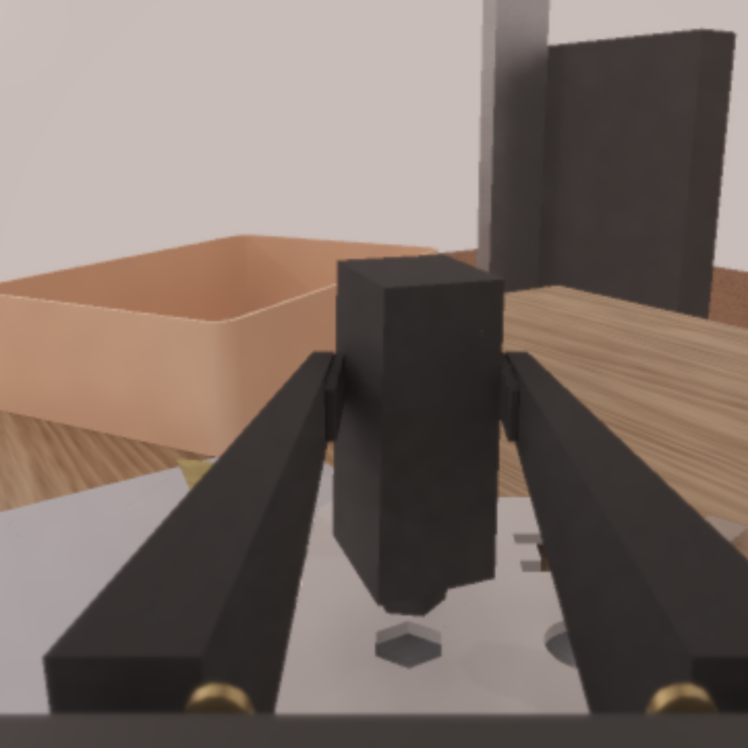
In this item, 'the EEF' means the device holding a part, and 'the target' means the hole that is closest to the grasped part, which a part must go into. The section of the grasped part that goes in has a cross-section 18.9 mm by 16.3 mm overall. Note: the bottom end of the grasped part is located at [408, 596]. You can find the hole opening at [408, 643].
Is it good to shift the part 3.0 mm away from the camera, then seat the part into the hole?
Not yet. That move goes the wrong way. Roll the part 22.9 deg clockwise, as seen from its top. Move the part 3.0 mm towards the camera. Then push it straight in.
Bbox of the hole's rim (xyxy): [374, 622, 442, 667]
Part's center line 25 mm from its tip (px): [411, 506]
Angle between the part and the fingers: 88.8 deg
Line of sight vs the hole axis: 54.2 deg
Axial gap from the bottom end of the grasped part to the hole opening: 11.4 mm
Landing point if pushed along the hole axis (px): [408, 636]
